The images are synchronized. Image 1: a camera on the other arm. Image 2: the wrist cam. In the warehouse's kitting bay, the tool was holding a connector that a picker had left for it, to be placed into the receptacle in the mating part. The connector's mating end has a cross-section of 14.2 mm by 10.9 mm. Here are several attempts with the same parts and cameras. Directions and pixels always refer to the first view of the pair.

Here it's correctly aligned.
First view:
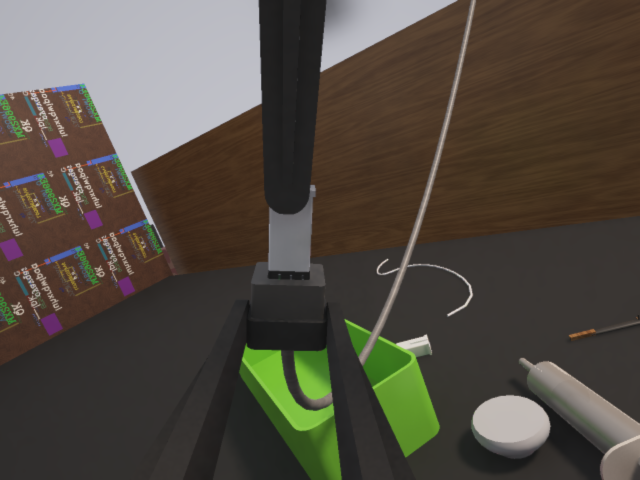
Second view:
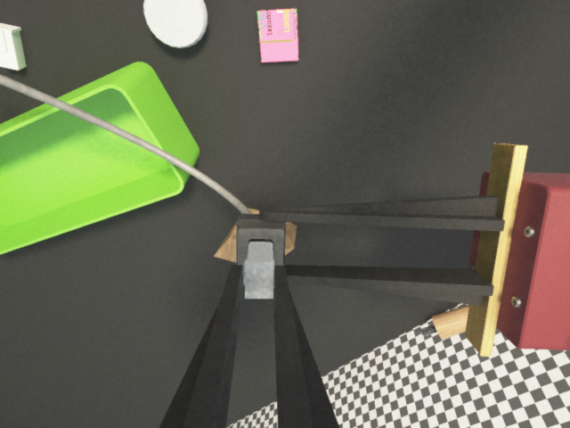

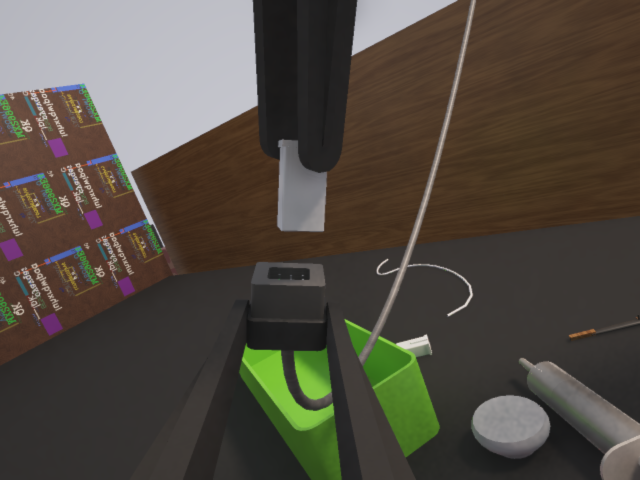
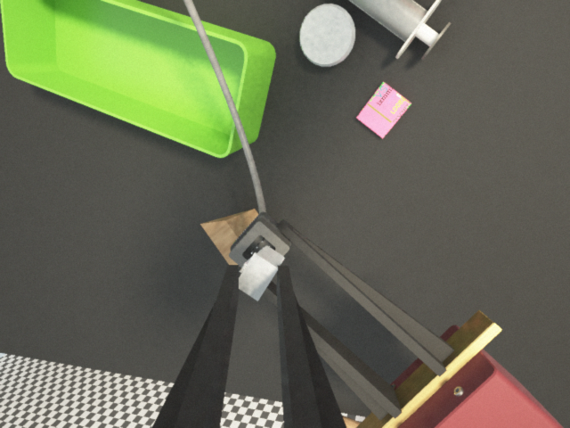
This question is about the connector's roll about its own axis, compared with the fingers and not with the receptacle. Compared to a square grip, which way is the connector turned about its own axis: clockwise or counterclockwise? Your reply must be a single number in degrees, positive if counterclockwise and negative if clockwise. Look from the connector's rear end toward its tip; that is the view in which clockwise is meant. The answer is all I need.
-31

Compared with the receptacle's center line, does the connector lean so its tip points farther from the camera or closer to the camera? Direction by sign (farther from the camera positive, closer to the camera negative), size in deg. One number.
-7

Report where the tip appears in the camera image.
(300, 229)

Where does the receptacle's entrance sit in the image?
(289, 273)

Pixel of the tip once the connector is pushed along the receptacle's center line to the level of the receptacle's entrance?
(298, 278)

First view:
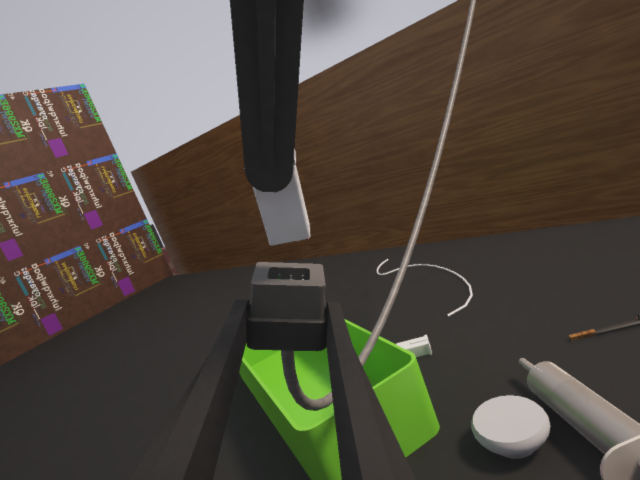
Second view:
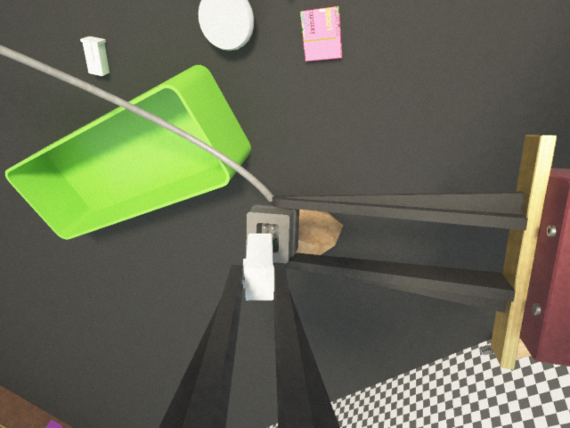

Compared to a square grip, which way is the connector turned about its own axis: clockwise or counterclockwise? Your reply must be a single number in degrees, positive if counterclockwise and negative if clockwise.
2

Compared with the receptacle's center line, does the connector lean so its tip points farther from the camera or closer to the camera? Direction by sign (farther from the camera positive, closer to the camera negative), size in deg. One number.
14

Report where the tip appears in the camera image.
(290, 234)

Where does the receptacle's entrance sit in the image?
(289, 273)

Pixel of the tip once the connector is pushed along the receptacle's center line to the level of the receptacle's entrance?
(288, 273)

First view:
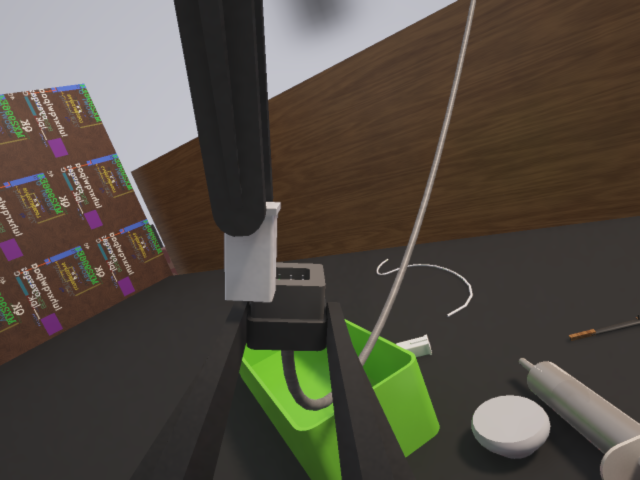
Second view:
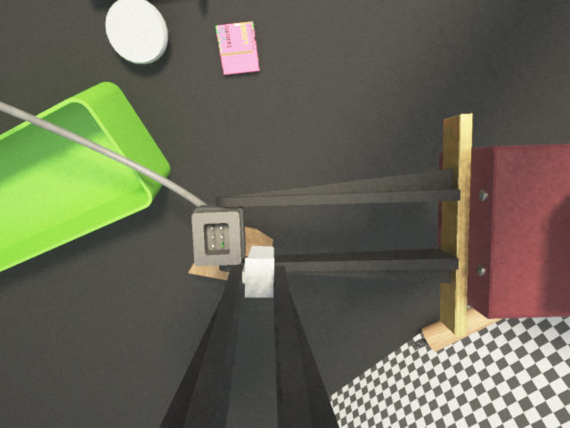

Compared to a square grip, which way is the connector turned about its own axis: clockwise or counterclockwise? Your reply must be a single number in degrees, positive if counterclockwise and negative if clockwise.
0

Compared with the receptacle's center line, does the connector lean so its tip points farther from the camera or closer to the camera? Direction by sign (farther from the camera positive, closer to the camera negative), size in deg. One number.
-3

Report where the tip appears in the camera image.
(250, 295)

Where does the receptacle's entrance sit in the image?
(289, 273)

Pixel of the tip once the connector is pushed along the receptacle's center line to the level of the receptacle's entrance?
(250, 296)

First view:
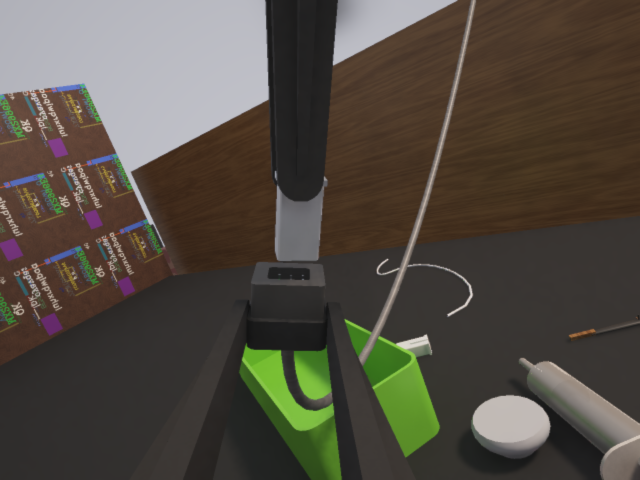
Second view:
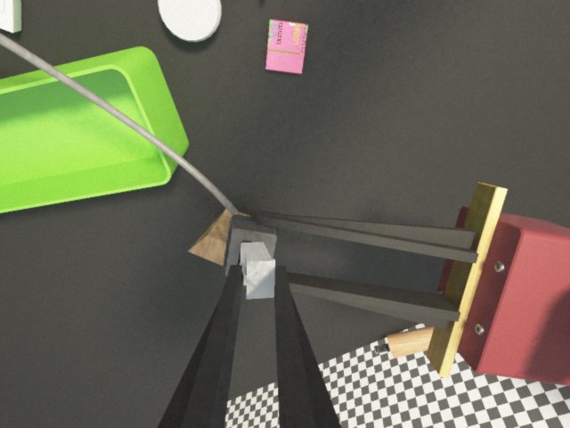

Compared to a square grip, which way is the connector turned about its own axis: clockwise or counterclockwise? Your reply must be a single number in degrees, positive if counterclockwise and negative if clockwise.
0

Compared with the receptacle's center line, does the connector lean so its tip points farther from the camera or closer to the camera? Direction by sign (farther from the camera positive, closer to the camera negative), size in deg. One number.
5

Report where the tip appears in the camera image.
(296, 254)

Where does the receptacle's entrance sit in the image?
(289, 273)

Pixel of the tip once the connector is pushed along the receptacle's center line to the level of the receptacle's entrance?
(295, 273)

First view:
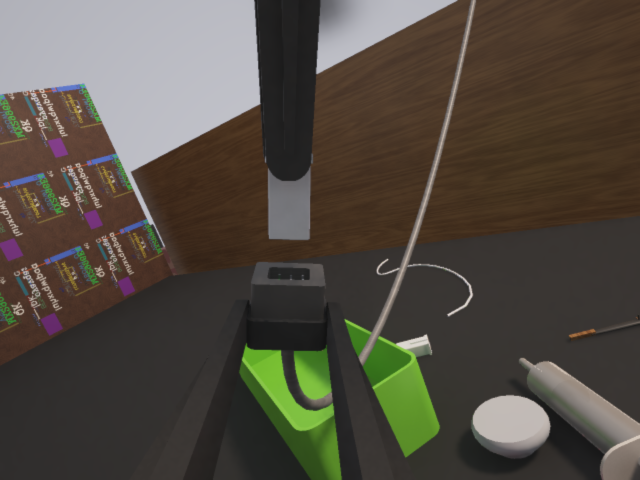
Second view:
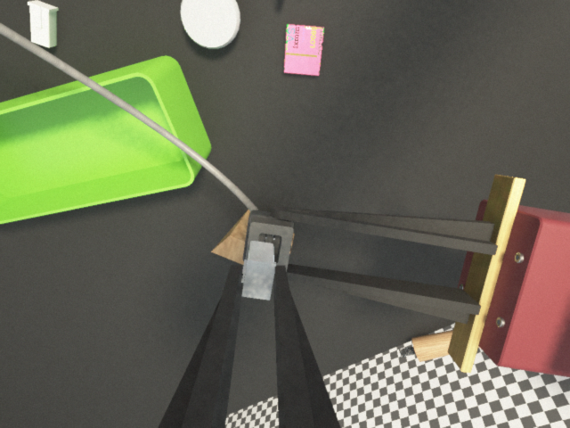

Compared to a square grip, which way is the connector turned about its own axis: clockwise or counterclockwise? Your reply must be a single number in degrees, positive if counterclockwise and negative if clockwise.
-8

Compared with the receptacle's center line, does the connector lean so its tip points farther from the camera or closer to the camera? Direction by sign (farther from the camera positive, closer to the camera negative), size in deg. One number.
0

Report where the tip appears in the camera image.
(289, 235)

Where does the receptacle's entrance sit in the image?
(289, 273)

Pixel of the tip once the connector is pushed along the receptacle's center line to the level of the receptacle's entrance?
(288, 269)
